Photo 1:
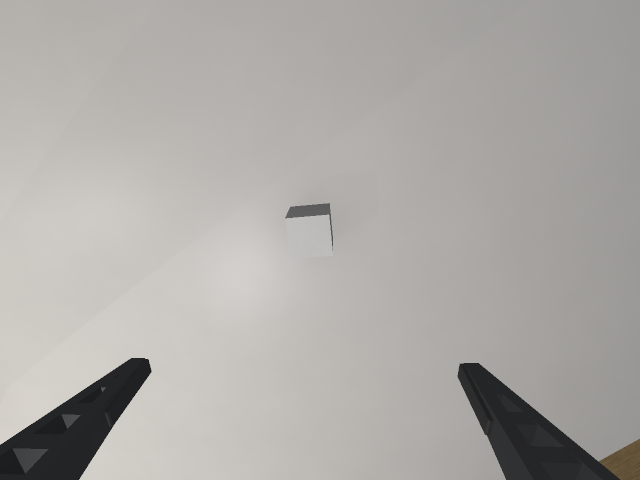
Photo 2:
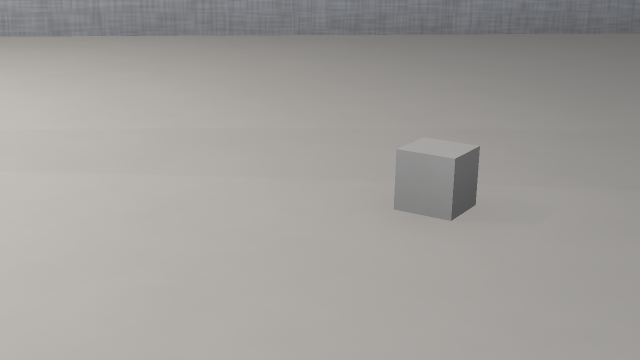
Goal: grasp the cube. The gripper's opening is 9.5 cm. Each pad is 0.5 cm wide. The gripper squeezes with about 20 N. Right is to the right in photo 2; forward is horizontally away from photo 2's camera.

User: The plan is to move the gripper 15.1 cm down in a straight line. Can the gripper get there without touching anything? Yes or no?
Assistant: Yes
